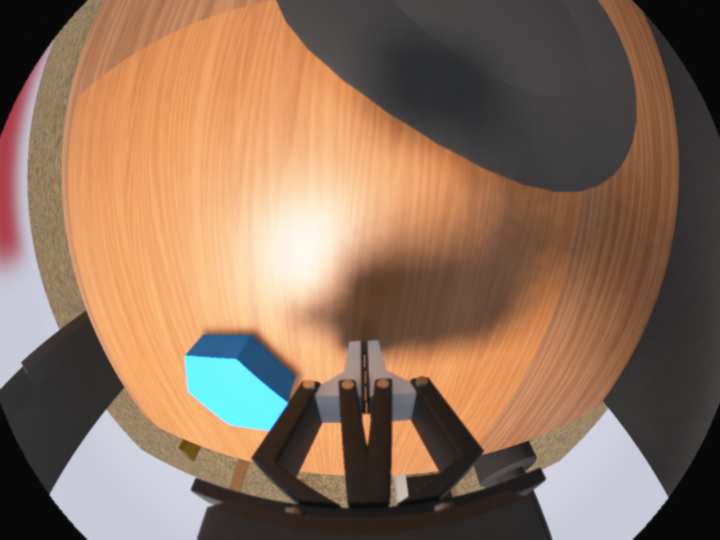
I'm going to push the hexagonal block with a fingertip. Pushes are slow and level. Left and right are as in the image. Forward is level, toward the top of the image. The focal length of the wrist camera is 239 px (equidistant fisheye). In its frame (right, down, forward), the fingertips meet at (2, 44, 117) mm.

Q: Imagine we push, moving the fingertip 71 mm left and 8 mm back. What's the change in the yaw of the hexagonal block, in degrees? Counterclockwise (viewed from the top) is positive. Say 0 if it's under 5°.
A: 25

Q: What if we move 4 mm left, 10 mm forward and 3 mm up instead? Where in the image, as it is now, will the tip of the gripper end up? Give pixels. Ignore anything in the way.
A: (356, 343)

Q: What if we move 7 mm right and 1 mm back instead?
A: (379, 356)
